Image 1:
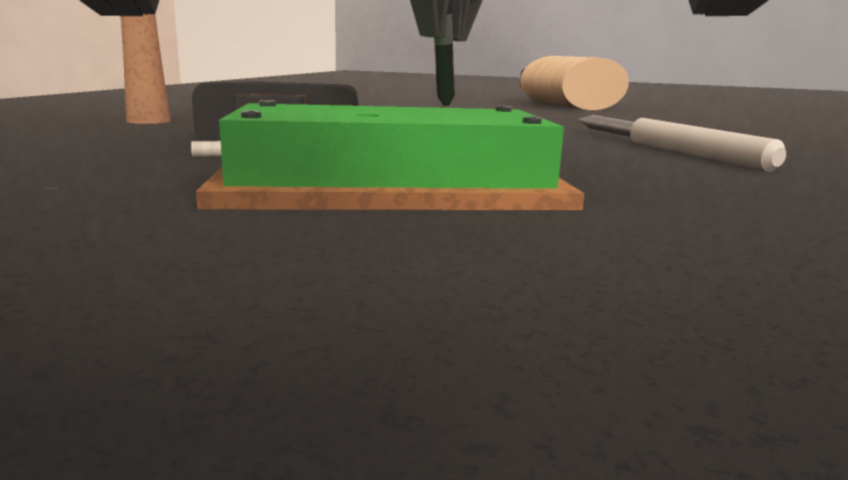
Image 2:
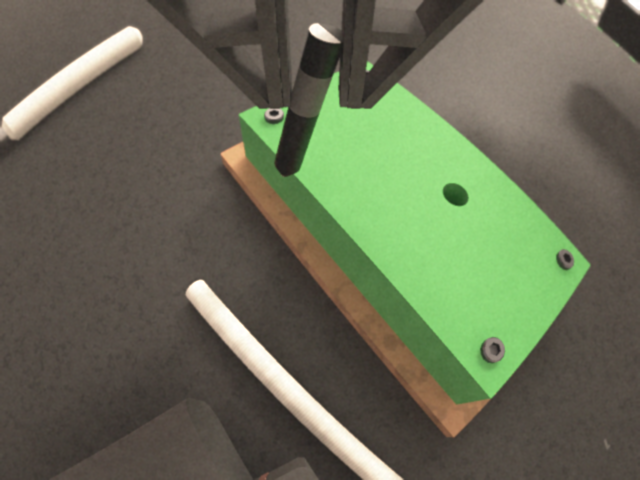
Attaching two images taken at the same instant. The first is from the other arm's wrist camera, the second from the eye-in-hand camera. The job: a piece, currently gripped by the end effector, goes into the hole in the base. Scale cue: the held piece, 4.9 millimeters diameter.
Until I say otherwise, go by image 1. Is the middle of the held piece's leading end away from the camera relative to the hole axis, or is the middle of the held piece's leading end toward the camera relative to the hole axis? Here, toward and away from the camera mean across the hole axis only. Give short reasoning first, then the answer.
Image 1: tip at (446, 106), hole at (367, 115)
Image 2: tip at (284, 174), hole at (455, 194)
Let g be the gap along the axis, d the offset away from image 1's camera, and s the offset to the right in image 1
s ≈ 19.5 mm
In image 1 it looks 2.9 mm out along the axis: 0.99 g + 0.1 d - 0.01 s = 2.9
In image 2 it looks -12.7 mm out along the axis: 0.68 g - 0.68 d + 0.26 s = -12.7
Solving: g = 0.4 mm, d = 26.6 mm
Final answer: away
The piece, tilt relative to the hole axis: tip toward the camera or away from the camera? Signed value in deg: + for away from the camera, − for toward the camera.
10
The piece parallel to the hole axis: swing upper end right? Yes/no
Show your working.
Tip at (446, 106)
10 mm back along its center line: (444, 68)
If it were straight, that would be at (447, 68)
The difference has a component of 3.6 px left
At about 3.76 px/mm, that's 3.6 / 3.76 = 1.0 mm
Its upper end leans asin(1.0 / 10) = 6° that way, so its tip points right
Final answer: yes
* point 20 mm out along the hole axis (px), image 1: (368, 22)
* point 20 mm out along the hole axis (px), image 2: (499, 119)
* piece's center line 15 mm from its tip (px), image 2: (302, 114)
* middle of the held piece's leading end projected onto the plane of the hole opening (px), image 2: (284, 175)
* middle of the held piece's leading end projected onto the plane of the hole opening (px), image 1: (446, 107)
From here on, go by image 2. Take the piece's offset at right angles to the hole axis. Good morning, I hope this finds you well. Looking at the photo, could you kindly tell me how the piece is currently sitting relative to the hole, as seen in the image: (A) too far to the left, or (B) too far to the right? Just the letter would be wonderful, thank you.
A
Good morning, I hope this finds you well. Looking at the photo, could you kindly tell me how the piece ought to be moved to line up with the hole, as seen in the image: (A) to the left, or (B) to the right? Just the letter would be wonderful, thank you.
B
